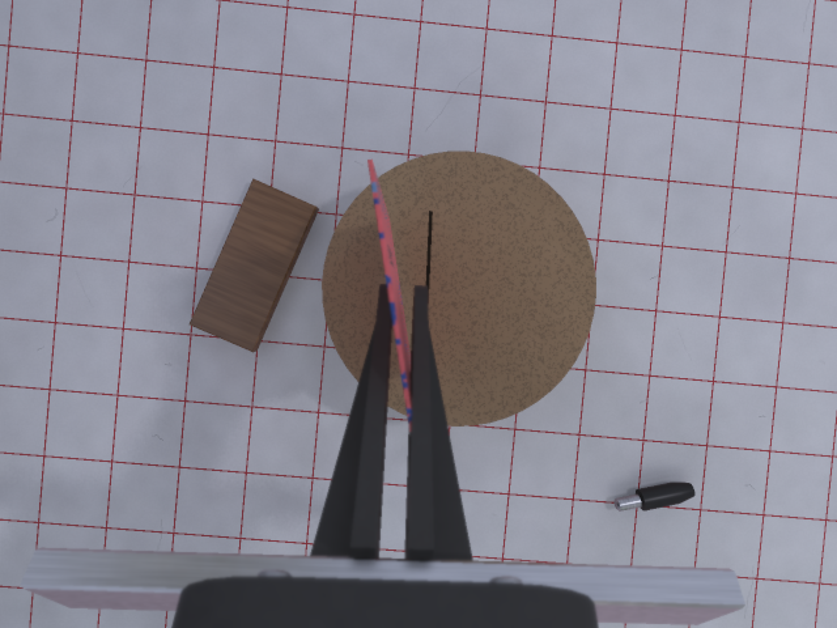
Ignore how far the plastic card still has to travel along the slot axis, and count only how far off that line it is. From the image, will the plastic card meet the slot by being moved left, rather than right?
No

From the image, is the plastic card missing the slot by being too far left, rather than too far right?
Yes

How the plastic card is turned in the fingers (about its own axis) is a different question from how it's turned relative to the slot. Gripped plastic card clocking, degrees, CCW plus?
+11°

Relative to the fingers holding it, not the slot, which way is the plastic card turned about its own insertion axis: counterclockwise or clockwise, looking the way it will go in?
Counterclockwise

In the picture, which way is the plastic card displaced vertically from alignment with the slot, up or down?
Down

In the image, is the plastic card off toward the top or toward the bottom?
Bottom

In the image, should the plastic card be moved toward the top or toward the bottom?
Top

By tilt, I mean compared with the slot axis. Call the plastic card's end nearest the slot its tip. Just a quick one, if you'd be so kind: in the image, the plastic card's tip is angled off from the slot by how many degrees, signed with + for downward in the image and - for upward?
-2°

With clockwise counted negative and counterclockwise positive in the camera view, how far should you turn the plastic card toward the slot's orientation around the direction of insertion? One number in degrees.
-11°

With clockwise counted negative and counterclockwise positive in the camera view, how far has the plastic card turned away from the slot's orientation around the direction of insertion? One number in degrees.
+11°
